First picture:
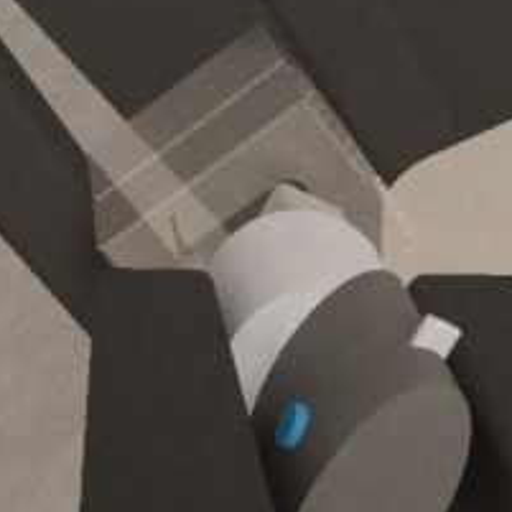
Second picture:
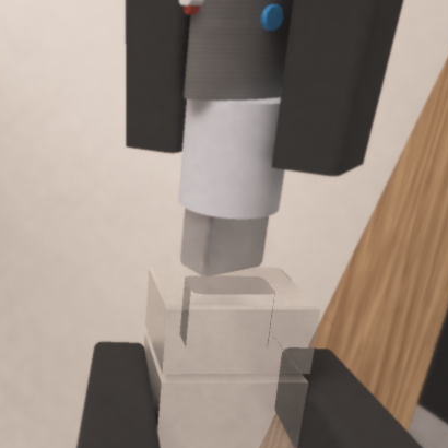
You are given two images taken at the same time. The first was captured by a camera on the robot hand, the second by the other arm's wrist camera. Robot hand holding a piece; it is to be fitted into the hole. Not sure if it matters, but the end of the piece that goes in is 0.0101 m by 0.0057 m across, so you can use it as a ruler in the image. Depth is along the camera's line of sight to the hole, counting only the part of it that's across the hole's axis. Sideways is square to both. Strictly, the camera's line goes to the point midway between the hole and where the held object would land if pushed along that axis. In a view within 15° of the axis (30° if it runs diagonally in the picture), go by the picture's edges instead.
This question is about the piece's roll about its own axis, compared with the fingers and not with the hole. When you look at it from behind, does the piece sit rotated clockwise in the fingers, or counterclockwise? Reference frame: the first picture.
clockwise

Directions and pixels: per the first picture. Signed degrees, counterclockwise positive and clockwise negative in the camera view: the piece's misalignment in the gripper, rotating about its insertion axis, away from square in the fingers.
-25°

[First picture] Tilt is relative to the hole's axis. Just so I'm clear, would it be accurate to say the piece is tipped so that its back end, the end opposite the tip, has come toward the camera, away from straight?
Yes

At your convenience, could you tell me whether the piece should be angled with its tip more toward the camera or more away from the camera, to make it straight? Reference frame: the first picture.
Toward

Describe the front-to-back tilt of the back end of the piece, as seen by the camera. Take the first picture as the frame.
Leaning toward the camera

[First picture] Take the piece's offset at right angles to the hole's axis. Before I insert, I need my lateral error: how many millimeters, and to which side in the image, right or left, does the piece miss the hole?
1.3 mm, right

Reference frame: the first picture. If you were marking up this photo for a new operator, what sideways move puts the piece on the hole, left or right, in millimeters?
Left, 1.3 mm

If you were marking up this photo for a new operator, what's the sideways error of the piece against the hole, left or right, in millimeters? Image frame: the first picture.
Right, 1.3 mm

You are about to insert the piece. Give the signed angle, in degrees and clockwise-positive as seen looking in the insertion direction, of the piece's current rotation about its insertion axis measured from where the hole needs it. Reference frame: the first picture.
-25°

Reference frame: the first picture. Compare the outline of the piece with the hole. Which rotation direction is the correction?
Clockwise

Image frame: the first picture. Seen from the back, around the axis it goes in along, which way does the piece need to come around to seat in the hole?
Clockwise
